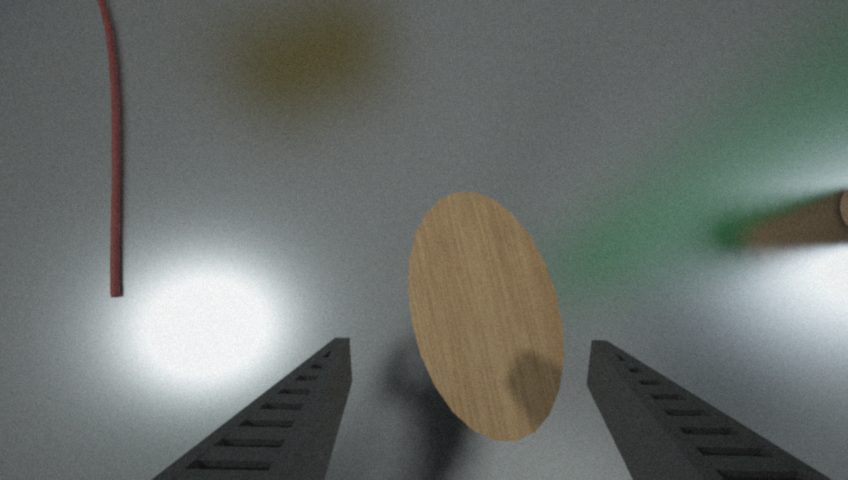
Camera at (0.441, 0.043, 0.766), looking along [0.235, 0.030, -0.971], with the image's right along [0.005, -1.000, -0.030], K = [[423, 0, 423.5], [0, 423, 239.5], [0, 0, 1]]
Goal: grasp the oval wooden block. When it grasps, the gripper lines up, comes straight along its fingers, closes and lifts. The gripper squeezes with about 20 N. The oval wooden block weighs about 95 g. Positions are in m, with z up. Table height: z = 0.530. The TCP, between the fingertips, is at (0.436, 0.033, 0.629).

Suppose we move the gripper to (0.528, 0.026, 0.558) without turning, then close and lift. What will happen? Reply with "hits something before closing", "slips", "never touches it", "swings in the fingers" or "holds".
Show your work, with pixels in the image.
Open fingertips: (397, 173) and (539, 173)
Their height above the table: 0.028 m
Way in: clear.
Between the pads: nothing. They close 0.005 m to the side of it.
Answer: never touches it

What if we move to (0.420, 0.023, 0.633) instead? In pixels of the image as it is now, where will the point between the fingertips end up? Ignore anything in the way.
(503, 417)

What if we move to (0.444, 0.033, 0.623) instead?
(467, 332)
